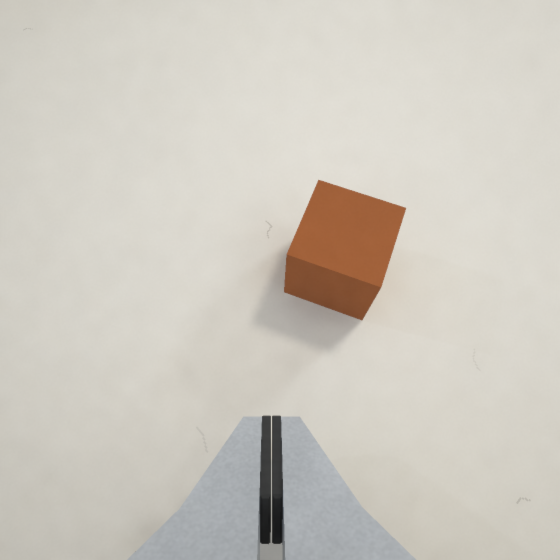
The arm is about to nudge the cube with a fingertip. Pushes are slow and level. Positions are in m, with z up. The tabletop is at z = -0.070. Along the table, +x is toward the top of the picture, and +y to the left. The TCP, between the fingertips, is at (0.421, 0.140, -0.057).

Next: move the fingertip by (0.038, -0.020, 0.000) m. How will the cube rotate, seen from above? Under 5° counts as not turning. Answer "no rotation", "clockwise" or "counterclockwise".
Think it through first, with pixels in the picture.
The push goes from (271, 436) to (349, 285).
In the picture, it goes mostly up.
The center of mass is at (341, 252).
The push's line passes right of the center of mass.
Pushing up, right of the center of mass, turns it counterclockwise.
Answer: counterclockwise

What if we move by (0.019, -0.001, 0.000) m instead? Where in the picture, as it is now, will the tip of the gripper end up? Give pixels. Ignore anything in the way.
(277, 354)

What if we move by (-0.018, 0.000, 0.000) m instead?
(270, 528)

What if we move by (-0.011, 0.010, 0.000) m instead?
(227, 488)

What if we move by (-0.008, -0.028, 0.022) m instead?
(431, 471)

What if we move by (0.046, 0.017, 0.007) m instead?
(208, 244)
